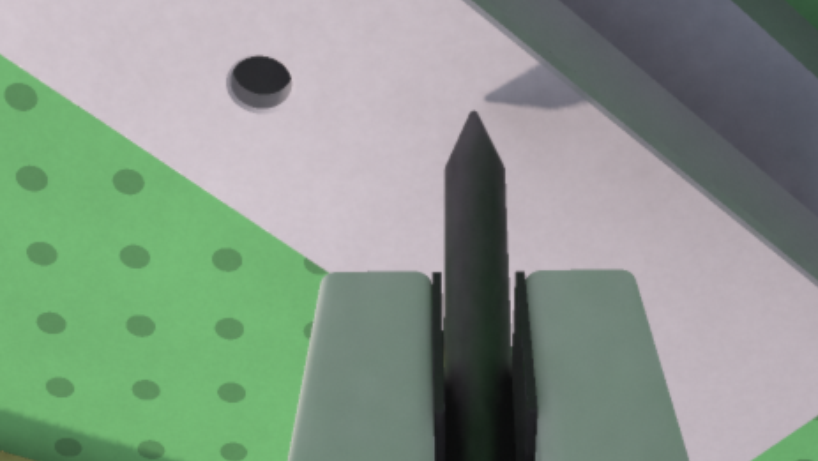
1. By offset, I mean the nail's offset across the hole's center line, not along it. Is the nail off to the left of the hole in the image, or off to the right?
It's off to the right.
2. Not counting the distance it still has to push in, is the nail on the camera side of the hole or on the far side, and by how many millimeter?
On the far side, 1.4 mm.
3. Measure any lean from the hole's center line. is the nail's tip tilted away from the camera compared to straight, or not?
no
